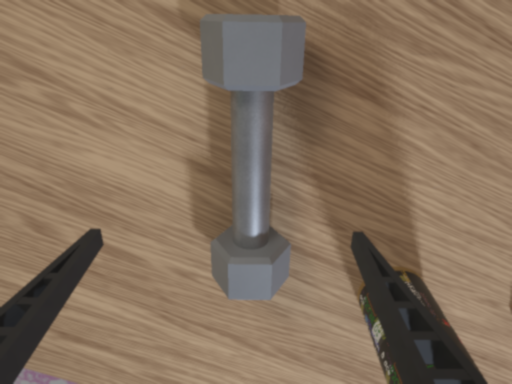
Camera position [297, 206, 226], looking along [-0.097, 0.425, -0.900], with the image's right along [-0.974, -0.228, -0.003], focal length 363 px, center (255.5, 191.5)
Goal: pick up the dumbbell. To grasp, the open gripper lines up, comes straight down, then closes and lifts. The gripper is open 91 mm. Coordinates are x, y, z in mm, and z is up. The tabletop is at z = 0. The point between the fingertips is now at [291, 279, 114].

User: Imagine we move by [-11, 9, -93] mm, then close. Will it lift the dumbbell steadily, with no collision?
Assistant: Yes.

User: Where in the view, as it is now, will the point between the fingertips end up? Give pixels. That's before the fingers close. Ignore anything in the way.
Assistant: [252, 169]
